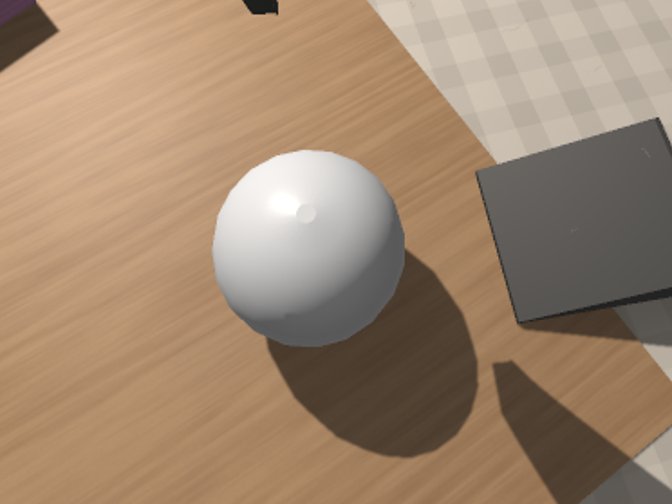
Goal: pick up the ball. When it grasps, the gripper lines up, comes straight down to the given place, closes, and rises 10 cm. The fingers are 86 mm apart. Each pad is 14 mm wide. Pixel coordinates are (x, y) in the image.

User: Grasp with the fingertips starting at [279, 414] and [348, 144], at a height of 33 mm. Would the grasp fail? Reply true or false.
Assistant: false
